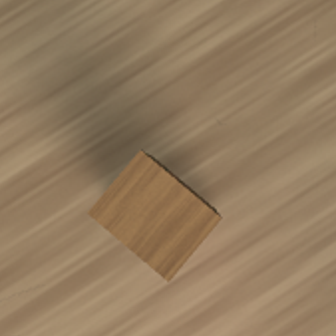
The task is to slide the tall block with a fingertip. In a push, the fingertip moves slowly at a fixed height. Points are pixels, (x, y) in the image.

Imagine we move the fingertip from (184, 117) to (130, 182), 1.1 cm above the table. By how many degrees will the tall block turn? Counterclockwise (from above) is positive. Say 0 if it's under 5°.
40
